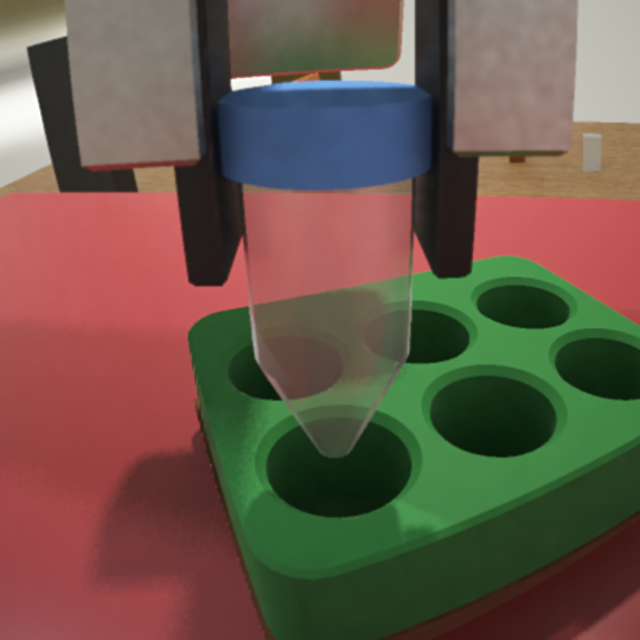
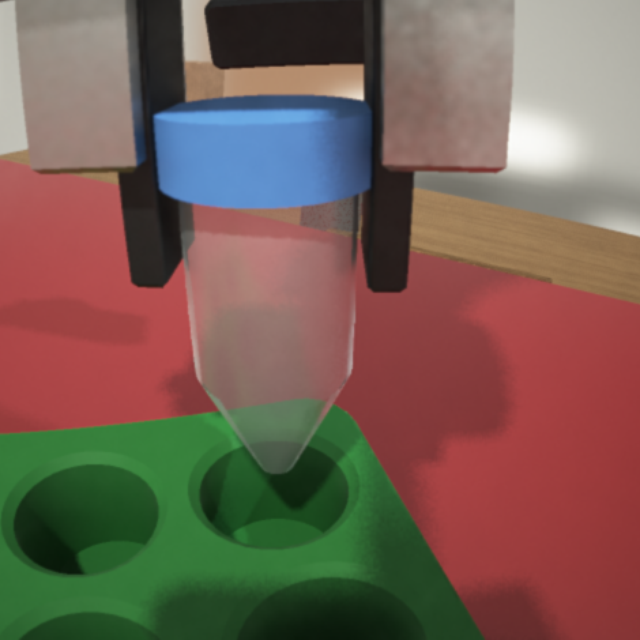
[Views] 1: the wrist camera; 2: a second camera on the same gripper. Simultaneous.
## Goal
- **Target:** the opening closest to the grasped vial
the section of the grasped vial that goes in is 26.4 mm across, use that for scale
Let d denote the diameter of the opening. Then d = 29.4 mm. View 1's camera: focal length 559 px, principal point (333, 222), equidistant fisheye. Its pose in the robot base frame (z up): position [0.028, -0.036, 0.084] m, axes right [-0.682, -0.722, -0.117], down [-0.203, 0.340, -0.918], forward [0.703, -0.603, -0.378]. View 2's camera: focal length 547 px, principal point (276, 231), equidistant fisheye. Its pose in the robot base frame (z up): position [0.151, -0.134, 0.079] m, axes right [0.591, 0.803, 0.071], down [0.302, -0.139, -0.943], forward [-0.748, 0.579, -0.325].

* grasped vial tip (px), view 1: (335, 446)
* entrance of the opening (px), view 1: (338, 456)
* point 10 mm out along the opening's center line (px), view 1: (337, 418)
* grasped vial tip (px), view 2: (277, 462)
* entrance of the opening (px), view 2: (273, 482)
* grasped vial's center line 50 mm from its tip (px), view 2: (268, 213)
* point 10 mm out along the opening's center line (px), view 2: (272, 446)
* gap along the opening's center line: 4.3 mm
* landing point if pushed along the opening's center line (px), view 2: (277, 477)
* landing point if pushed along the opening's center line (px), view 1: (335, 461)
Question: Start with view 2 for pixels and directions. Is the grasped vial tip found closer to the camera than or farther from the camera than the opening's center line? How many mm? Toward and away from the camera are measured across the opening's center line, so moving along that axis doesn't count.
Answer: farther, 1.5 mm
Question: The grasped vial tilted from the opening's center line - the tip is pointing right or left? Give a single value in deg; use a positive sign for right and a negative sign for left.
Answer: 0
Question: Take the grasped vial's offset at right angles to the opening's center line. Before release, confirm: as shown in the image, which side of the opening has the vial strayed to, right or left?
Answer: Right
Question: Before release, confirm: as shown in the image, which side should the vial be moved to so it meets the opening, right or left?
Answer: Left
